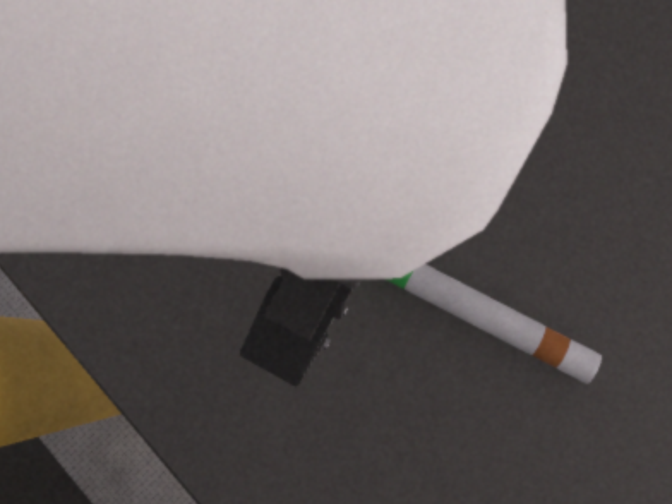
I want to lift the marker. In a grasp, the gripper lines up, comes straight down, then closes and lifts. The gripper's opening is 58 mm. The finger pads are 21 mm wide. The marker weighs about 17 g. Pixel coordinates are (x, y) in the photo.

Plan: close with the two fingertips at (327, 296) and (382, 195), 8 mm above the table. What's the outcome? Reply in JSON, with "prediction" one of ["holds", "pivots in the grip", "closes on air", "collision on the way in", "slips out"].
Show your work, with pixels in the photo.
Way in: clear.
The fingers overlap it by 8 mm from their tips.
Width at the pads: 15 mm
Once gripped, the pads press on it head-on.
Weight: about 17 g
Center of mass: (464, 302), 62 mm horizontally from the middle of where it's gripped
The pads can hold that.
Answer: {"prediction": "holds"}
